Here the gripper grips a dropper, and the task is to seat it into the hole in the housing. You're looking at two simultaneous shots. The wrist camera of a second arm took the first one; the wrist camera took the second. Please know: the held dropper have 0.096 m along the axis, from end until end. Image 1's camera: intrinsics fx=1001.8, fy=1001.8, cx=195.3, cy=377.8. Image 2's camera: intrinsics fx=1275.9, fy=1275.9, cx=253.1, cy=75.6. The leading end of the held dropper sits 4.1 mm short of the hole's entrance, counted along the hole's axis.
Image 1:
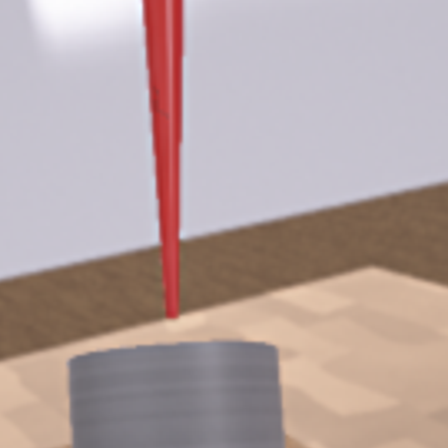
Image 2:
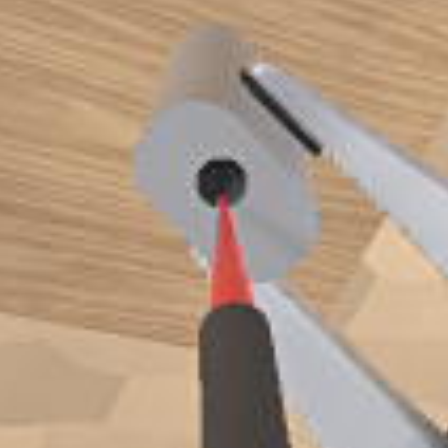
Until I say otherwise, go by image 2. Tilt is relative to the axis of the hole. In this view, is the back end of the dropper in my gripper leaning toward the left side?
No
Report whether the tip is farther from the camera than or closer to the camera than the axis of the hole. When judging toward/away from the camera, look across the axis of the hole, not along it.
Farther
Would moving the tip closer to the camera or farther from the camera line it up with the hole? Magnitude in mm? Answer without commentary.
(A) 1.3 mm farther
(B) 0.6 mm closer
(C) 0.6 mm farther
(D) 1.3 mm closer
D
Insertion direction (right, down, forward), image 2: [0.00, -0.19, 0.98]
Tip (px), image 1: (172, 319)
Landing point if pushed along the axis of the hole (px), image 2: (222, 192)
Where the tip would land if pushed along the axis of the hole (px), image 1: (175, 364)
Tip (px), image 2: (221, 200)
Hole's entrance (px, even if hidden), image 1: (185, 365)
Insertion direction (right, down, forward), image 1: [0.07, 0.99, -0.09]
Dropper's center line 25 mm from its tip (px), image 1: (164, 45)
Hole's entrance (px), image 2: (221, 182)
